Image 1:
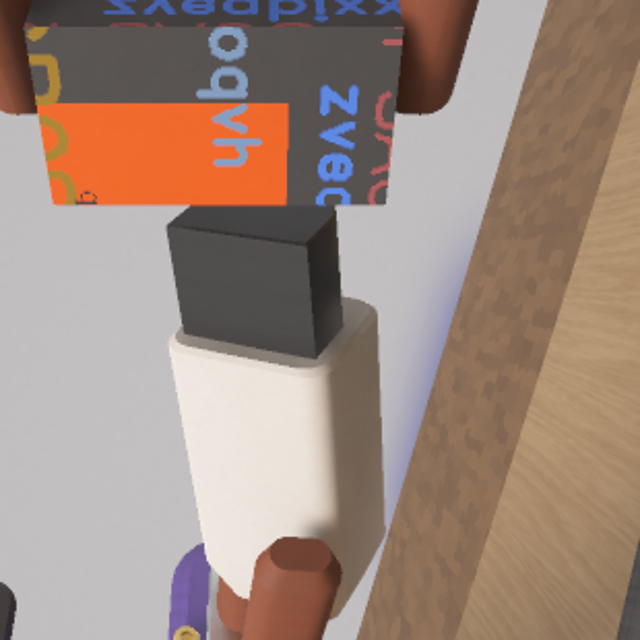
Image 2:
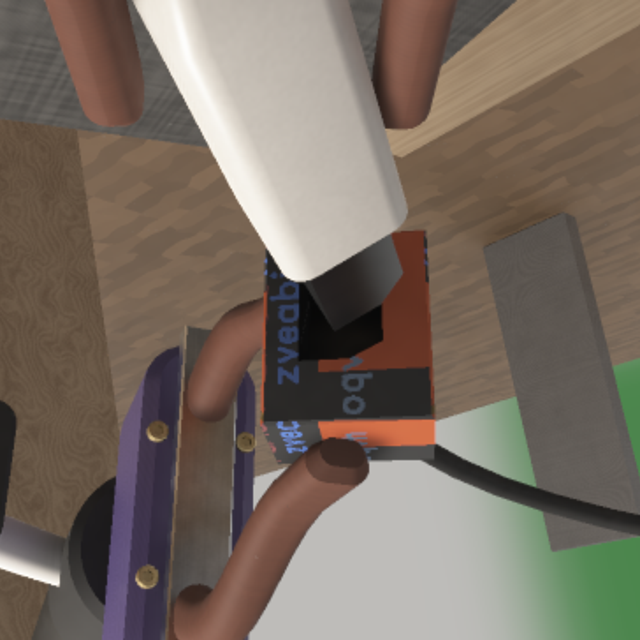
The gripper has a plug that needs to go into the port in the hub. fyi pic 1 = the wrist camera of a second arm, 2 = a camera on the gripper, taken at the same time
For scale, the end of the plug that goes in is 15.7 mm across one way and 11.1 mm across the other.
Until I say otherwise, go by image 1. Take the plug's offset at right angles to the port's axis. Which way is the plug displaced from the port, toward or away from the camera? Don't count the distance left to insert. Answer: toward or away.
away
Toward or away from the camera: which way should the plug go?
Toward the camera
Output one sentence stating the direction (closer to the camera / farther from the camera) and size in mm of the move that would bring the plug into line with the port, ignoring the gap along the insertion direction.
Move it 1.5 mm closer to the camera.
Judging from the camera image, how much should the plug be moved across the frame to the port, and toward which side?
0.8 mm toward the left
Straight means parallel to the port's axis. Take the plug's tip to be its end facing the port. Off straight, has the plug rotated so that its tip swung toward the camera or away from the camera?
Away from the camera
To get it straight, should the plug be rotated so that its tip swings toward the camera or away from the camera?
Toward the camera
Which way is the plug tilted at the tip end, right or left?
Left
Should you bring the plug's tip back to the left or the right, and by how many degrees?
The right, 6°
